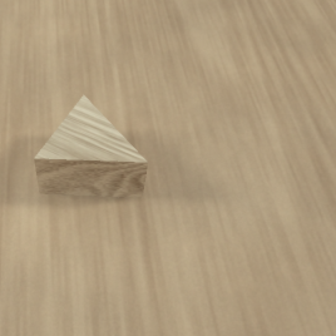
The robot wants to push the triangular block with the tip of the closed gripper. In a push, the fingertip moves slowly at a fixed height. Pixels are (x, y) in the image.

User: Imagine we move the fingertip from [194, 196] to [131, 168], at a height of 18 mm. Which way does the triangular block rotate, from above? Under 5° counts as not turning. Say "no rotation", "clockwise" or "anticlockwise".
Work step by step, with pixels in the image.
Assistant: In the image, it goes mostly left.
The center of mass is at [88, 156]. Projected to the push's height, it's at [88, 149].
The push's line passes through the center of mass.
Pushing left, through the center of mass, slides it with almost no turn.
Answer: no rotation
